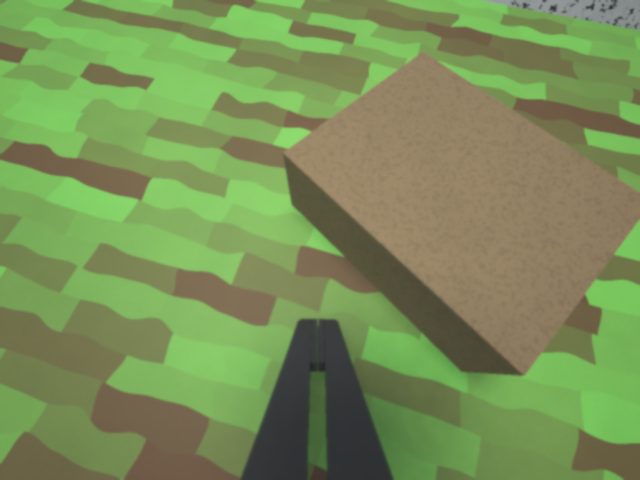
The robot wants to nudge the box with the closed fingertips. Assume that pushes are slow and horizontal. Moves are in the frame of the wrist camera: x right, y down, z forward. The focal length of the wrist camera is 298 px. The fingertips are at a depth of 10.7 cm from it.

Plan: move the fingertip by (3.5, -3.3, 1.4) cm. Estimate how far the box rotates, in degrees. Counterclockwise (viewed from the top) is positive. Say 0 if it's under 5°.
0
